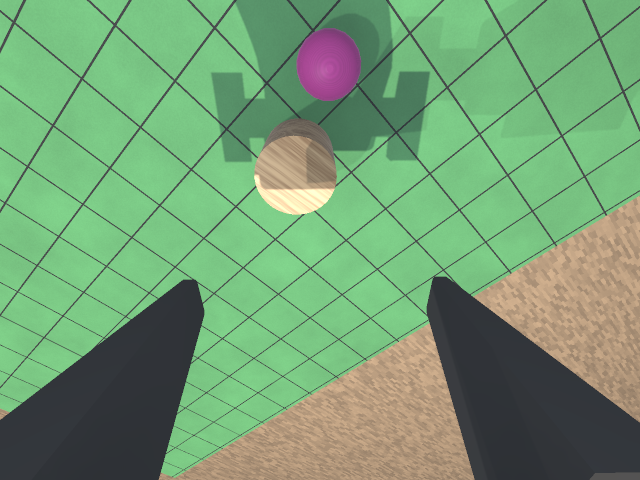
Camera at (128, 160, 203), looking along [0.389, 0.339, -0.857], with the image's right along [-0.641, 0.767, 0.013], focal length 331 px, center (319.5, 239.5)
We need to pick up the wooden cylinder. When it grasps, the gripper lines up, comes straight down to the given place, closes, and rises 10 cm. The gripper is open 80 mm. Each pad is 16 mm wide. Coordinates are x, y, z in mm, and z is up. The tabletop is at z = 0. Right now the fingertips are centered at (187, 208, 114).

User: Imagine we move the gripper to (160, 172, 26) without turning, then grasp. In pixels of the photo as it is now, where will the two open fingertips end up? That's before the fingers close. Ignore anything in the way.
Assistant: (215, 114) and (372, 113)

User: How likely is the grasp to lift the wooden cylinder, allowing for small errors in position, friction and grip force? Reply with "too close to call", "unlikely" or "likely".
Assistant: unlikely
